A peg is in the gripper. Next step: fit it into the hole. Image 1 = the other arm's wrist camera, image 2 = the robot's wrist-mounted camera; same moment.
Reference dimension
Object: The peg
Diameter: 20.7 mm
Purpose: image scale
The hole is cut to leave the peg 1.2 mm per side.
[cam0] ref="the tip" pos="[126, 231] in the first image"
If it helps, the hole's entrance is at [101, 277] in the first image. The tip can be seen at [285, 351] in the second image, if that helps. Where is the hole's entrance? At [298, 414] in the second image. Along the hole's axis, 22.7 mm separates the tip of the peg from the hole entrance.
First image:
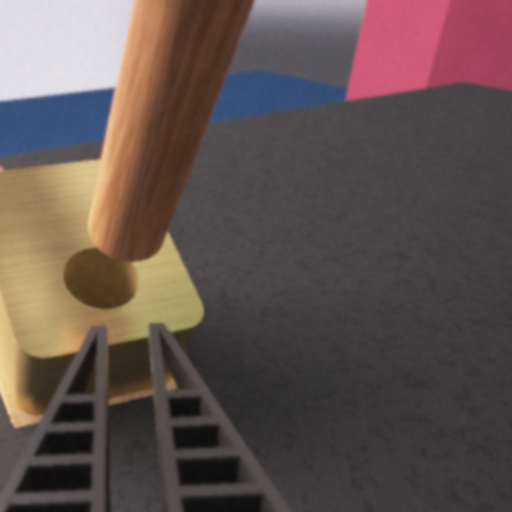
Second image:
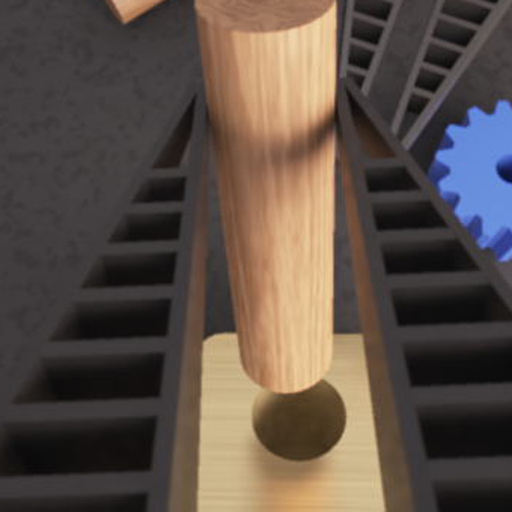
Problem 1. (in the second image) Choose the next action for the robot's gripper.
Shift the peg 2.6 mm to the right and 2.8 mm nearer to the camera. Then guide it straight in.
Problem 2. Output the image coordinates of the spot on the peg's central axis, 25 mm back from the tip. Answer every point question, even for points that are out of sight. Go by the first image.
[147, 158]
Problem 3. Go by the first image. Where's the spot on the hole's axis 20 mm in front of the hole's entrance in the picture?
[112, 231]
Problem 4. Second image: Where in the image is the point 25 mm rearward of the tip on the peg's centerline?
[281, 278]
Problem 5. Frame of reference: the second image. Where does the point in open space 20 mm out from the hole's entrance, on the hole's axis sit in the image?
[297, 368]
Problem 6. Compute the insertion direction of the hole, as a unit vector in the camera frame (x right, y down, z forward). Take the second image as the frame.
[0.05, 0.75, 0.66]
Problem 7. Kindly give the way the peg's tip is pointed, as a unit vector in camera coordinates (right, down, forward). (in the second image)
[0.05, 0.77, 0.64]
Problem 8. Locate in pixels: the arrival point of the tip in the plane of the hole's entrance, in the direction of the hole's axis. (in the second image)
[287, 404]
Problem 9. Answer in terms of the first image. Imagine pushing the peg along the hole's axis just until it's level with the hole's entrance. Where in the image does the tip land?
[112, 283]
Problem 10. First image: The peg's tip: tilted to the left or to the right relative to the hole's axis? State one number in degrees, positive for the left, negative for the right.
1.1
